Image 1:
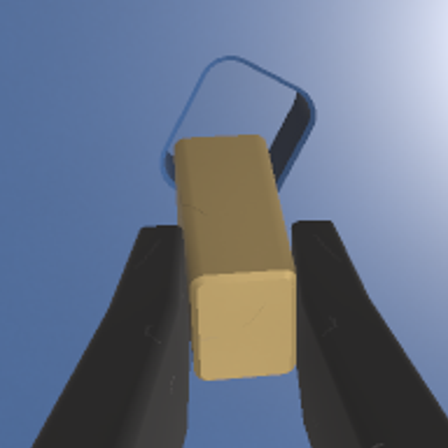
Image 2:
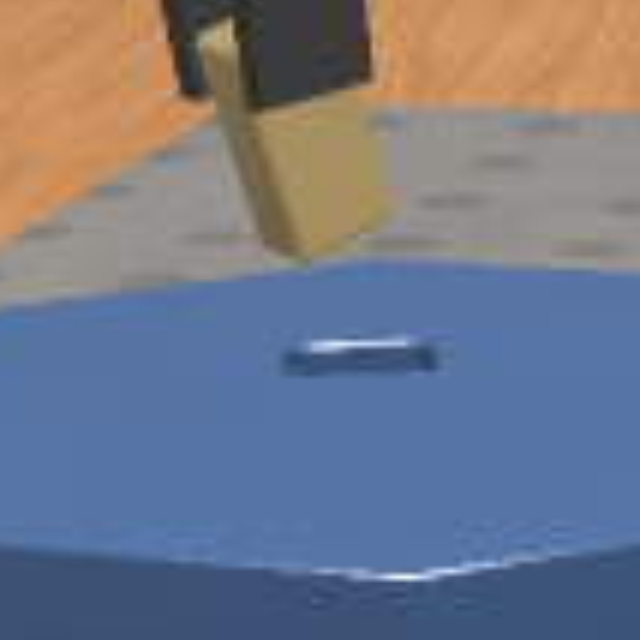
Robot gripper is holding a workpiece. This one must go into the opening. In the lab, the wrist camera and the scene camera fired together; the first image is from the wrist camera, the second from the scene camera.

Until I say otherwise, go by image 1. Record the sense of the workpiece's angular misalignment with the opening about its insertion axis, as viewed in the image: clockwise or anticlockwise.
anticlockwise
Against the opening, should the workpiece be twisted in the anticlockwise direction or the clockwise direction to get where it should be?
clockwise
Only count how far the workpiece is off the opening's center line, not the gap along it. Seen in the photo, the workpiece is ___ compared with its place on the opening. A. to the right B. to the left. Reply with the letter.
B
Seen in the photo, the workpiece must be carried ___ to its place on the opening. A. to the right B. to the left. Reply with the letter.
A
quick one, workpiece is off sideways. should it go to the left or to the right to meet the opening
to the right
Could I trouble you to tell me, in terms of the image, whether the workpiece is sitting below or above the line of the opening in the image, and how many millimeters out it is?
Below, 1.9 mm
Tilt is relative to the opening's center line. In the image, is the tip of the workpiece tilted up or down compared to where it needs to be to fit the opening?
up
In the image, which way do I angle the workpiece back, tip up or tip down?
Tip down
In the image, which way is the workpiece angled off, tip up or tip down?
Tip up
